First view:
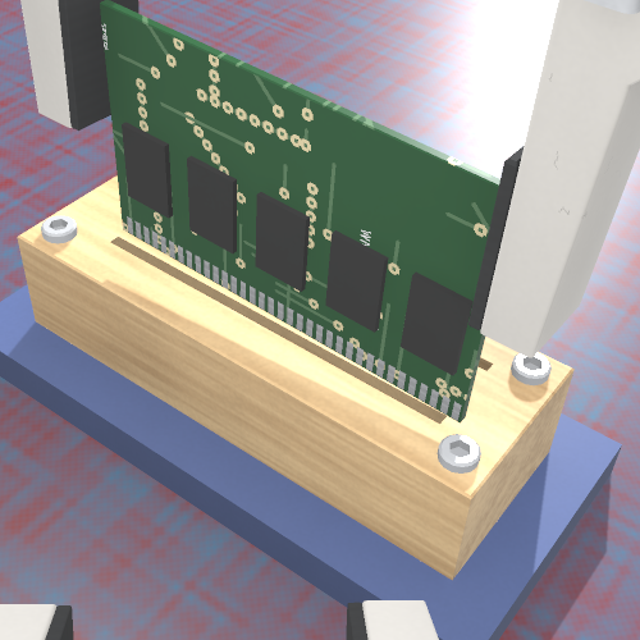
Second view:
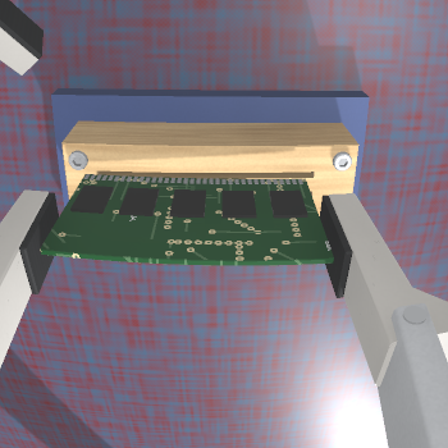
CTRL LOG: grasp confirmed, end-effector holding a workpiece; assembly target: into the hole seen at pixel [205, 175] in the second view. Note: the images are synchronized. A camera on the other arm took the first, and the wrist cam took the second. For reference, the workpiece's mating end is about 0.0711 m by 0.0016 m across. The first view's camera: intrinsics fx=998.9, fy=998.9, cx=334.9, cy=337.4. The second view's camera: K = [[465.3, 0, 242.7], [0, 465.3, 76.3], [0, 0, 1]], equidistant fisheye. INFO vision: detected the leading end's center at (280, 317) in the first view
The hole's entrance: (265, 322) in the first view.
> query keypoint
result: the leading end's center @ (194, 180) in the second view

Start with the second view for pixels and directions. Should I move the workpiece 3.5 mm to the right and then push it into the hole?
Yes. It's already straight, so go ahead.
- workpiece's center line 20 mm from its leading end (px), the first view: (285, 223)
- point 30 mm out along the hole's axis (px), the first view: (264, 175)
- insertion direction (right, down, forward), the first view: [-0.05, 0.72, 0.69]
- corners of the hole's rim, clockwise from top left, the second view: (99, 170), (311, 171), (311, 177), (99, 176)
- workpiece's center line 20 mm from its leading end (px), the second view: (189, 212)
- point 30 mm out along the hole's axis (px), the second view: (204, 225)
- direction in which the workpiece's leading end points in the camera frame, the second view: [-0.04, -0.24, 0.97]
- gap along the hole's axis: 3.3 mm
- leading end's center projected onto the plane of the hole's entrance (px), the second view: (194, 175)
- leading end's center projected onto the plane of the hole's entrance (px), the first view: (280, 331)
